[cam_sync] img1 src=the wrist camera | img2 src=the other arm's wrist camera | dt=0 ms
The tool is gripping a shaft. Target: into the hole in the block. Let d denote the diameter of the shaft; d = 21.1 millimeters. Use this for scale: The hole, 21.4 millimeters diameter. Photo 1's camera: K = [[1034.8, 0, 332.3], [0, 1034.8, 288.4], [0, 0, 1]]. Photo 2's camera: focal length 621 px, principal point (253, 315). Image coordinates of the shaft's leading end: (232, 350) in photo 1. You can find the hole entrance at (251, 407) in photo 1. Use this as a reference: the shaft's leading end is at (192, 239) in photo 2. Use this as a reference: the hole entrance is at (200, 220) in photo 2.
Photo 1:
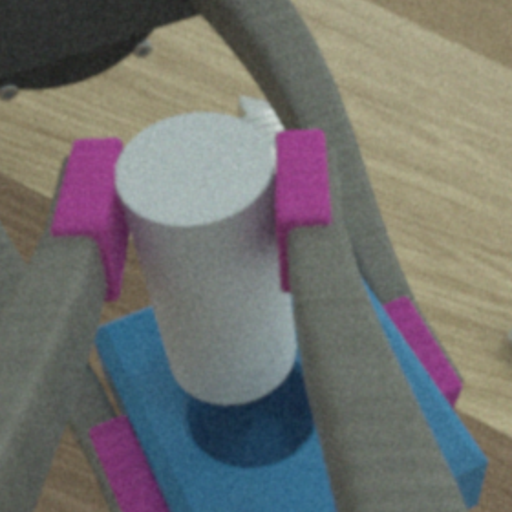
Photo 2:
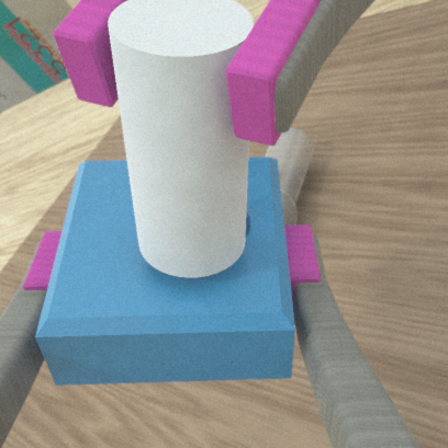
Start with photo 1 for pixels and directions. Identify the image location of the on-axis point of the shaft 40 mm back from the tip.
(197, 183)
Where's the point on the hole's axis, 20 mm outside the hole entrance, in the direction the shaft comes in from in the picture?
(243, 336)
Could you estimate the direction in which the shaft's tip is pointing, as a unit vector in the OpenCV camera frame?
[0.04, 0.61, 0.79]
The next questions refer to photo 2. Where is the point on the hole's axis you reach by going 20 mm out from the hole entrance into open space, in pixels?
(193, 139)
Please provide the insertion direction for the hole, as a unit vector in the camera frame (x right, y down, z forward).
[0.00, 0.66, 0.75]
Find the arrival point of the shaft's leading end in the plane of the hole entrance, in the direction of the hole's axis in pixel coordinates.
(193, 251)
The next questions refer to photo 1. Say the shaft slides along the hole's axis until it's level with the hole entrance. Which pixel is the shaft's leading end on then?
(234, 361)
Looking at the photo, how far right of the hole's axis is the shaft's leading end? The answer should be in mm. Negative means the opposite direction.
-1.9
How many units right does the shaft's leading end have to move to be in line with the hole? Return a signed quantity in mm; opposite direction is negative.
+1.9
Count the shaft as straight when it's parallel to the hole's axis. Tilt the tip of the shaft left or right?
Left
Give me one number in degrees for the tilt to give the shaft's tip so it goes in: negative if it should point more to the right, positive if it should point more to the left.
+2°
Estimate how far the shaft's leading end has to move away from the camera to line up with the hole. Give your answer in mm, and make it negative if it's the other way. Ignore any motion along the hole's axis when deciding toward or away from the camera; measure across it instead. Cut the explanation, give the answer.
-9.5
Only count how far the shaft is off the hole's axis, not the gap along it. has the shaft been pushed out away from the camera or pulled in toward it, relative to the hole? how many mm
pushed out away from the camera, 9.5 mm
